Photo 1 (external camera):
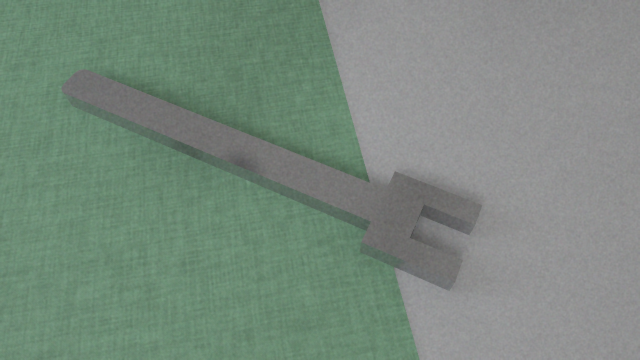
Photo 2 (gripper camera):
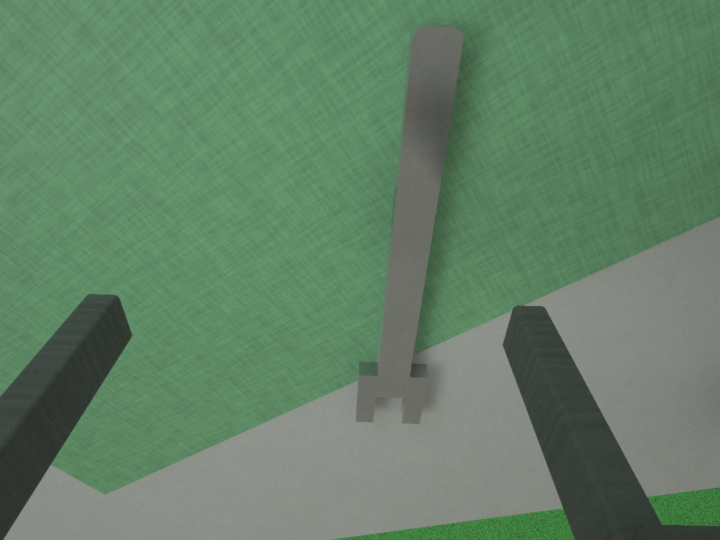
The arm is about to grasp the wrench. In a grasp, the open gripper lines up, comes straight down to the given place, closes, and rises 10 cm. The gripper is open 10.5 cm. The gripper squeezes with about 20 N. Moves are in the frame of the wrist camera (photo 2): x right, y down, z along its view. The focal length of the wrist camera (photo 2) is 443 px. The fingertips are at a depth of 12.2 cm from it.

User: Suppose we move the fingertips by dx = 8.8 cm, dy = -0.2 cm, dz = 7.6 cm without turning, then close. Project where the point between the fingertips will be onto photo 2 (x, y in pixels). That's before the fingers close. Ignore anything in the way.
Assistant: (531, 297)

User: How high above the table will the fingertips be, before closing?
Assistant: 0.5 cm

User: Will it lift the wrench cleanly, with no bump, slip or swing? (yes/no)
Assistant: no
